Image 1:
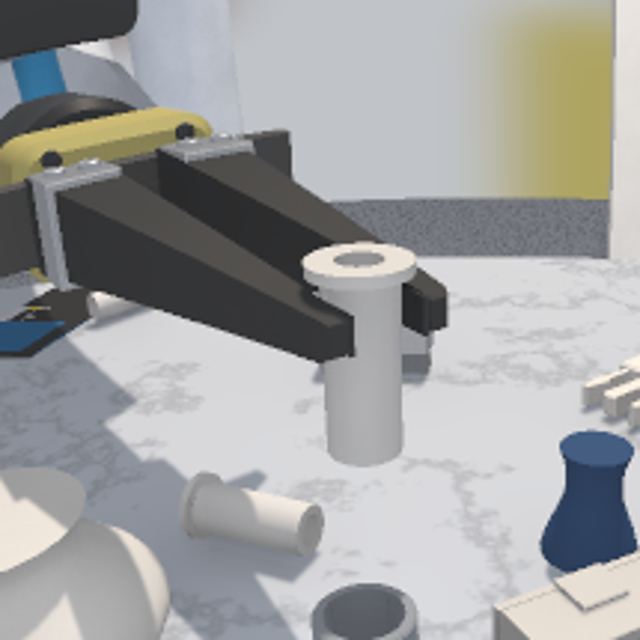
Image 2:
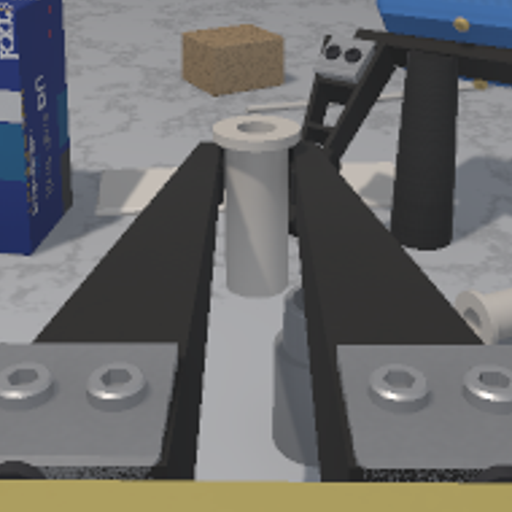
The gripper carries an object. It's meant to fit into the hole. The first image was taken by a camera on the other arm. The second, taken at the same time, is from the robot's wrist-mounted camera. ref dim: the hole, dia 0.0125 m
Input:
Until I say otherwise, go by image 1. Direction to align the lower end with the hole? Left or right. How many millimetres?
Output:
2 mm left
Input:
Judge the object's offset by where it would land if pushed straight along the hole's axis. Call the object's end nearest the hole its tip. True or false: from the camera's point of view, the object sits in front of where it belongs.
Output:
False
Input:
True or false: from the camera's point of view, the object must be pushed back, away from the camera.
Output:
False
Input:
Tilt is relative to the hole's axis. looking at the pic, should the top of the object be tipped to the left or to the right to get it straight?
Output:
left
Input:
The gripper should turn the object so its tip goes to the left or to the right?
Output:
So the tip goes to the right.
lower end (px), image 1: [365, 447]
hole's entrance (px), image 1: [364, 613]
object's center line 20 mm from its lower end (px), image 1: [361, 333]
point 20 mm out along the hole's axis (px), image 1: [353, 498]
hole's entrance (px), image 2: [320, 299]
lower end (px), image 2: [256, 283]
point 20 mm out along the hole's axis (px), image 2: [323, 217]
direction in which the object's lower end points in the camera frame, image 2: [0.01, 0.98, 0.22]
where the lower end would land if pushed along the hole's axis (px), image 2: [256, 350]
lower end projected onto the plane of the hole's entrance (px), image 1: [371, 525]
